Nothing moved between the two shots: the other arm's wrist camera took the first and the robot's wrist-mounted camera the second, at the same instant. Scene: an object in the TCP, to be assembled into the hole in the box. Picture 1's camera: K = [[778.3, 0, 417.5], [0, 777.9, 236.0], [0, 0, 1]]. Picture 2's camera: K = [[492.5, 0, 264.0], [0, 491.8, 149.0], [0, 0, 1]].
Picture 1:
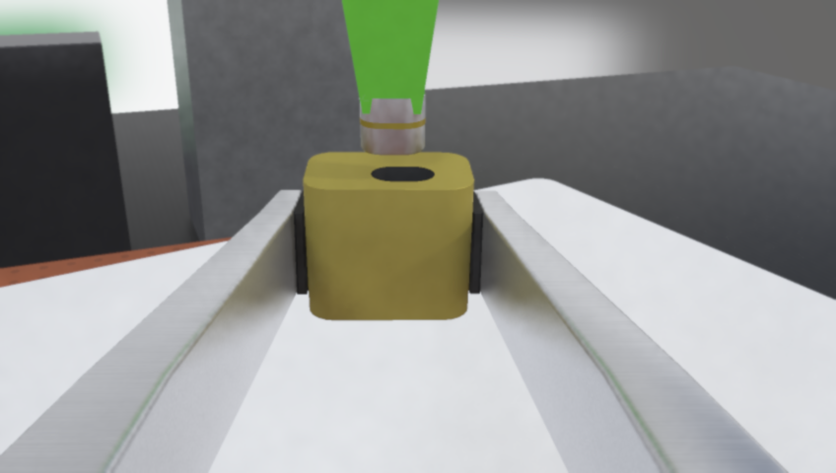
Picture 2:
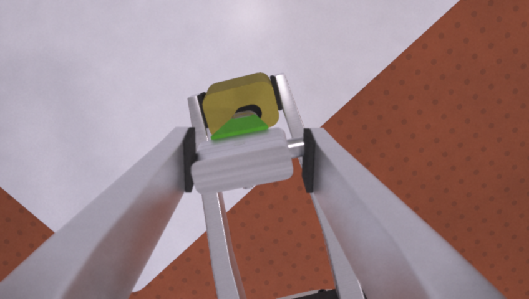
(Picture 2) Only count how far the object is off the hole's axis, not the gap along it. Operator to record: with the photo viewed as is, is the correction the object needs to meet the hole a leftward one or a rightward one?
Rightward
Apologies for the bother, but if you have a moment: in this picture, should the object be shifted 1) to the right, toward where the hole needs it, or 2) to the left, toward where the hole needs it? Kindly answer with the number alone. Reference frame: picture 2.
1
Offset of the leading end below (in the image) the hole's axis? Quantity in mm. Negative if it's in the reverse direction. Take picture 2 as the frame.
1.3
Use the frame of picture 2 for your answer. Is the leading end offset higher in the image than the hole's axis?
no
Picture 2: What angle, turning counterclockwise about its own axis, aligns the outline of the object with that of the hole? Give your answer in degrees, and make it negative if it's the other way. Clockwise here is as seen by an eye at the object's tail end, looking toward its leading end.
3
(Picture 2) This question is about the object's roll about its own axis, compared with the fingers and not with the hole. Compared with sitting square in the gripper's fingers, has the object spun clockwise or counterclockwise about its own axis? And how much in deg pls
counterclockwise, 12°
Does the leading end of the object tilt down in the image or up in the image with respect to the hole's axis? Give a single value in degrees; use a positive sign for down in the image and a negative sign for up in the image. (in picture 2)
0
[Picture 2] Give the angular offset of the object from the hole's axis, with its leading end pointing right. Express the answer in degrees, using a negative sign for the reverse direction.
1
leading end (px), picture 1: [392, 148]
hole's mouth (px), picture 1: [402, 173]
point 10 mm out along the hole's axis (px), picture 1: [403, 125]
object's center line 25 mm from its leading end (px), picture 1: [391, 16]
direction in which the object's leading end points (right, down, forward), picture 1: [-0.01, 0.91, 0.42]
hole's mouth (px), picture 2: [248, 114]
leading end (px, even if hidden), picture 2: [244, 120]
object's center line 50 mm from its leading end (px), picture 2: [243, 154]
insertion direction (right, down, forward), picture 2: [-0.04, -0.30, 0.95]
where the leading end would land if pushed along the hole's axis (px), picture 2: [244, 117]
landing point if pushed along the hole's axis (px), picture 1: [392, 175]
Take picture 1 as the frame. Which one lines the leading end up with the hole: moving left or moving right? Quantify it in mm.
right, 2.0 mm
